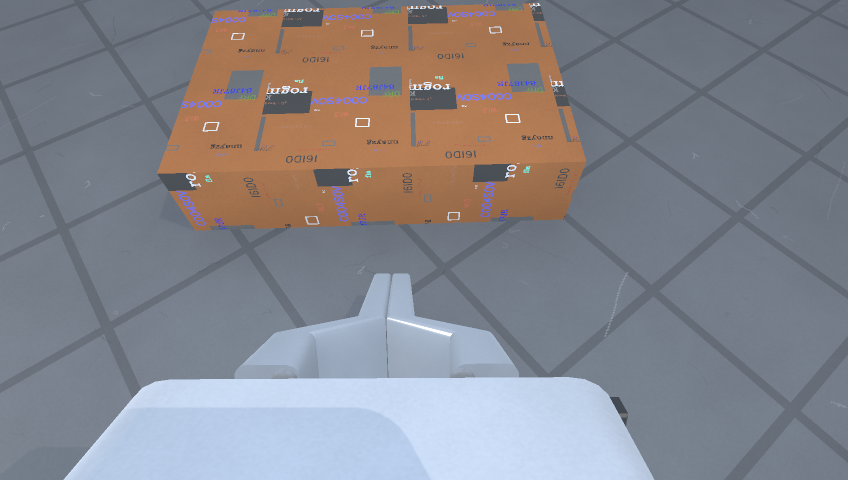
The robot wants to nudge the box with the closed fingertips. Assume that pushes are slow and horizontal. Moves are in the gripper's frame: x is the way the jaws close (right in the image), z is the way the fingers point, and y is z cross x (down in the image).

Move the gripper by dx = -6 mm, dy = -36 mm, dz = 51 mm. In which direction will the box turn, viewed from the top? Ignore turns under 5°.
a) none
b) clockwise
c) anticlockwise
a
